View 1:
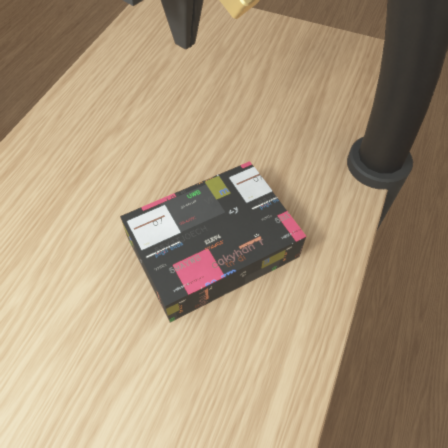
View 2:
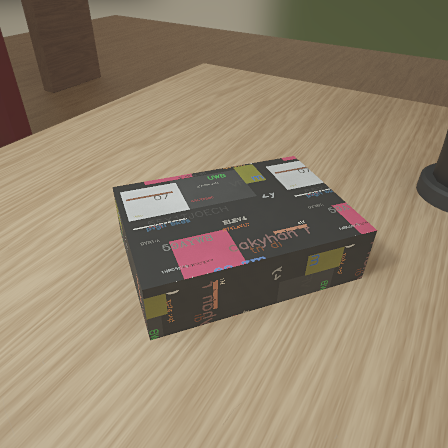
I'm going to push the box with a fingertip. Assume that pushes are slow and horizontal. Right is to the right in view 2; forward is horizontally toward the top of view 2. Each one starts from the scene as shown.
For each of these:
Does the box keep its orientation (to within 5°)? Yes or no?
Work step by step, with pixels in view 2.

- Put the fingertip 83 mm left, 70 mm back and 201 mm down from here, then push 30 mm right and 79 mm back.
Center of mass: [234, 231]
Path: [140, 207] to [160, 261]
Looking along the push, its line passes 67 mm right of the center of mass.
Pushing on the right turns it counterclockwise.
Answer: No

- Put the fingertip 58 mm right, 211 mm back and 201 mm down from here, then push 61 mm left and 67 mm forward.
Center of mass: [234, 231]
Path: [302, 322] to [219, 259]
Looking along the push, its line passes 22 mm left of the center of mass.
Pushing on the left turns it clockwise.
Answer: No

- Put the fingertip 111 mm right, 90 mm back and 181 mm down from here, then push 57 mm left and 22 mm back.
Center of mass: [234, 231]
Path: [341, 205] to [283, 218]
Looking along the push, its line passes 2 mm left of the center of mass.
That leaves almost no lever to turn it.
Answer: Yes

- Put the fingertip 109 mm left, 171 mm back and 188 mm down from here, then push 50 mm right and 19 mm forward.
Center of mass: [234, 231]
Path: [83, 268] to [151, 253]
The line of the push goes through the center of mass.
That leaves almost no lever to turn it.
Answer: Yes

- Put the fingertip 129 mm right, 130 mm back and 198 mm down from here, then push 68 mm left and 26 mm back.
Center of mass: [234, 231]
Path: [368, 247] to [297, 266]
Looking along the push, its line passes 46 mm left of the center of mass.
Pushing on the left turns it clockwise.
Answer: No

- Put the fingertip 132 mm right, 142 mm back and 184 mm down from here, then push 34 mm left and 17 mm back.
Center of mass: [234, 231]
Path: [380, 244] to [344, 257]
Looking along the push, its line passes 68 mm left of the center of mass.
Pushing on the left turns it clockwise.
Answer: No

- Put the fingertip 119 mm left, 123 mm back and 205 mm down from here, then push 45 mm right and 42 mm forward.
Center of mass: [234, 231]
Path: [92, 244] to [148, 217]
Looking along the push, its line passes 90 mm left of the center of mass.
Pushing on the left turns it clockwise.
Answer: No
